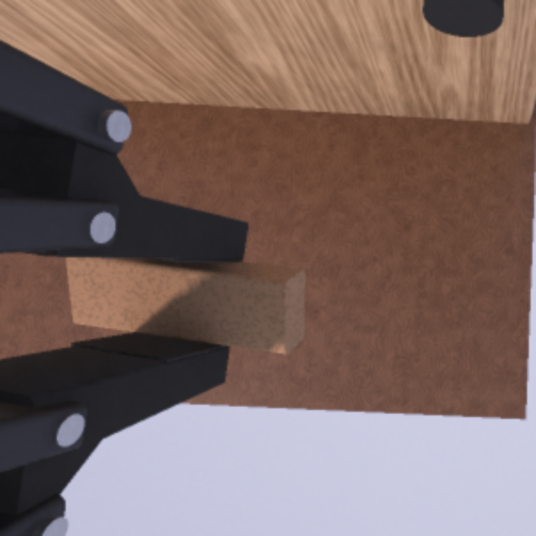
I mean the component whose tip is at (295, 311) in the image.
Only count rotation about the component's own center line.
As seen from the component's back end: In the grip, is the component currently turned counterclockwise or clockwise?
clockwise

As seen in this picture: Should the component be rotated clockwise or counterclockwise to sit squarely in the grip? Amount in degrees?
clockwise, 17.0 degrees

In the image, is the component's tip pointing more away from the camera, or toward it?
toward

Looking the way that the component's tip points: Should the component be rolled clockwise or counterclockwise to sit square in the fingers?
counterclockwise
